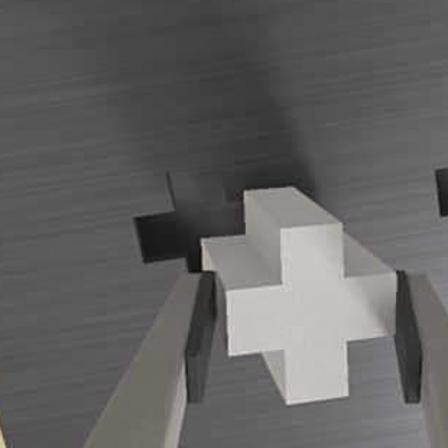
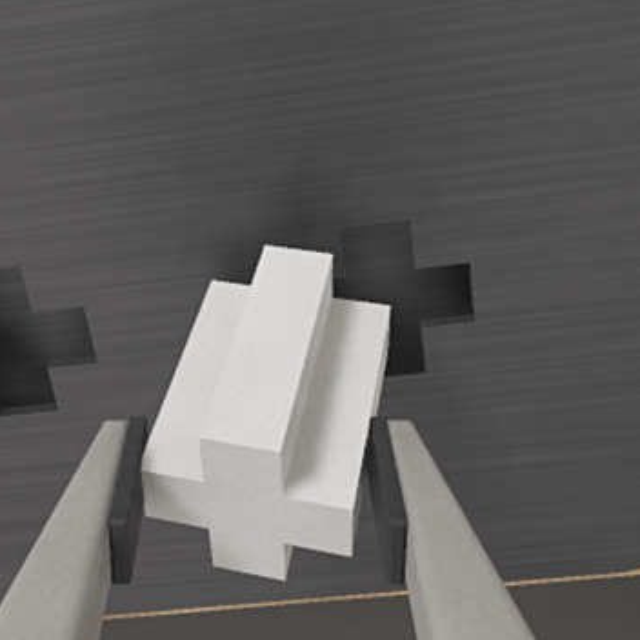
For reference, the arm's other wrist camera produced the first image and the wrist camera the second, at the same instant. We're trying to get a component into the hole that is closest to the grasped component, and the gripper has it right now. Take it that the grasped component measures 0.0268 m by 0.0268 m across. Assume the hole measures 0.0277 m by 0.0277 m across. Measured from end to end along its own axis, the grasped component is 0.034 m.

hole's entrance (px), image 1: x=205, y=230
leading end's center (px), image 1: x=271, y=257
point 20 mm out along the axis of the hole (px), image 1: x=196, y=283
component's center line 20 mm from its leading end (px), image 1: x=294, y=286
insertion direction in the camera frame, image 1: [-0.04, -0.27, 0.96]
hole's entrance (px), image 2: x=384, y=302
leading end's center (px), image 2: x=299, y=316
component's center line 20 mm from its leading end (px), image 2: x=269, y=422
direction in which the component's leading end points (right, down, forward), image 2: [0.23, -0.58, 0.78]
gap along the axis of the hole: 7.9 mm
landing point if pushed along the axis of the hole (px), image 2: x=299, y=290
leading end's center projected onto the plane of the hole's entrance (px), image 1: x=271, y=237
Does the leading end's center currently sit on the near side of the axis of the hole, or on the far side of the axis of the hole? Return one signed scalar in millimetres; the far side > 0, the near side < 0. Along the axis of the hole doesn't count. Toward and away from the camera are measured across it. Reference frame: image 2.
-3.2
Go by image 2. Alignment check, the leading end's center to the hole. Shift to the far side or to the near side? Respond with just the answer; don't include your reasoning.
far side
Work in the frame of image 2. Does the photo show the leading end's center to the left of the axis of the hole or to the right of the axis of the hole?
left
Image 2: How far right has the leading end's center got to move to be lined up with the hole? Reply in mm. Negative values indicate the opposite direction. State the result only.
13.1
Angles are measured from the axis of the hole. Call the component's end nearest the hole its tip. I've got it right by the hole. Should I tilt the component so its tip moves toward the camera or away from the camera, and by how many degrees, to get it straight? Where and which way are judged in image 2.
Tip away from the camera, 14°
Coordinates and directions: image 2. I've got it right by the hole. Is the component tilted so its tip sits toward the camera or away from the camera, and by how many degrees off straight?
Tip toward the camera, 14°
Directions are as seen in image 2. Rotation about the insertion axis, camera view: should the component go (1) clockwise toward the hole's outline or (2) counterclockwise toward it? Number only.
2
